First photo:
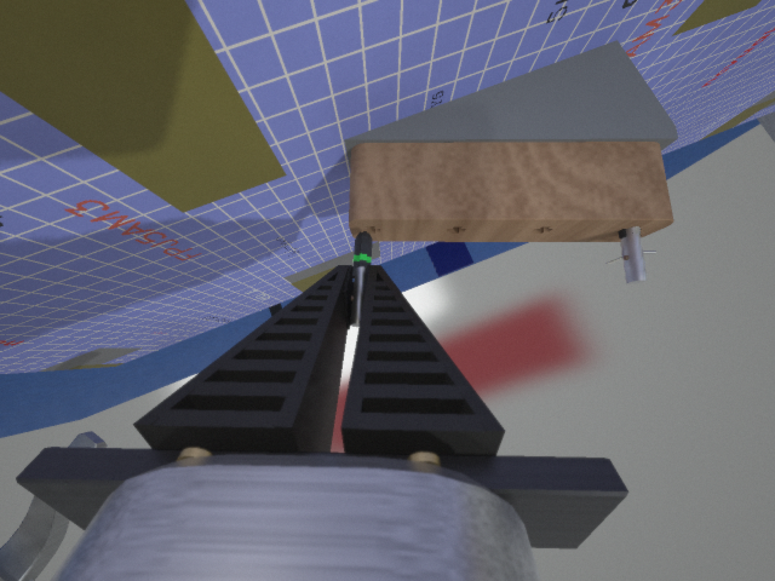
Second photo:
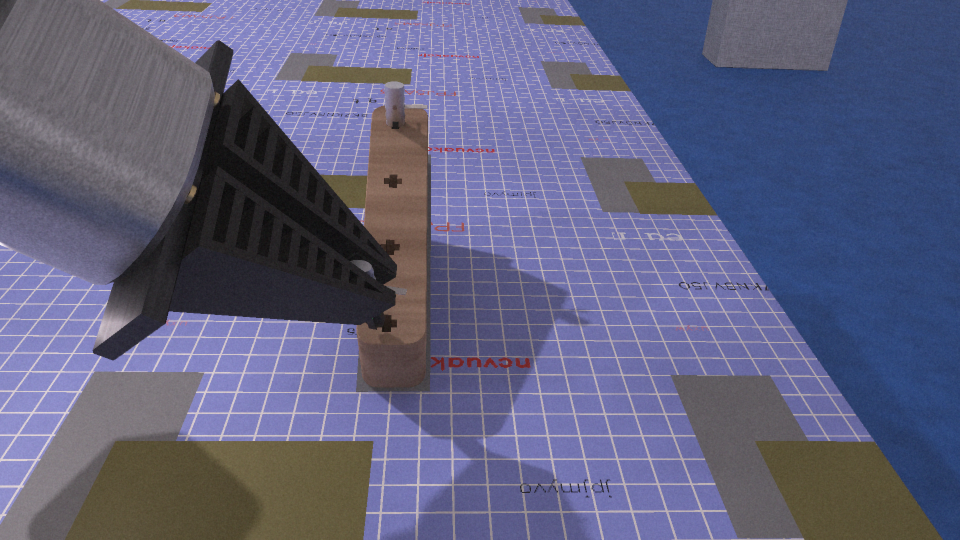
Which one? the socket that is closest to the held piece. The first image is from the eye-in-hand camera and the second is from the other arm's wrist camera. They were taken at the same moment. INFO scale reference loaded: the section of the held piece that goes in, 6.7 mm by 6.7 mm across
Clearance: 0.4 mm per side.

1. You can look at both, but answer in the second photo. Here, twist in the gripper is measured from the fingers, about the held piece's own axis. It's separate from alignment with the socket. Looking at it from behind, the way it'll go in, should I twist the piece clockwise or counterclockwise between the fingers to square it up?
counterclockwise

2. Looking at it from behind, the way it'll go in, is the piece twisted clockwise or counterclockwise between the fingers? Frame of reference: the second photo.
clockwise

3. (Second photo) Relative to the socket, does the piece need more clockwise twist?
No.

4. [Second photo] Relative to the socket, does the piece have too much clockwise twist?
Yes.

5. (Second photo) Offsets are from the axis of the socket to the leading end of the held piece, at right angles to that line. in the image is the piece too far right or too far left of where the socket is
too far left

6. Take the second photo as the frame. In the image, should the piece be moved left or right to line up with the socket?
Right

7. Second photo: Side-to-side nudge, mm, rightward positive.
3.8 mm

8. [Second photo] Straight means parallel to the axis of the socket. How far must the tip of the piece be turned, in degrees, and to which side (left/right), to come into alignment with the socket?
5.6 degrees, left

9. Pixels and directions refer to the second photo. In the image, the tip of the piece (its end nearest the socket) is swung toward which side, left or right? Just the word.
right

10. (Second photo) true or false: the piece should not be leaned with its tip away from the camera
true

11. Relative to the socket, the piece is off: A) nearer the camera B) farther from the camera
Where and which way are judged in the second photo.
A

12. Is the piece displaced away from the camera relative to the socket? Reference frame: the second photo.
No

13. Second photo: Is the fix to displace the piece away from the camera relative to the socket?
Yes
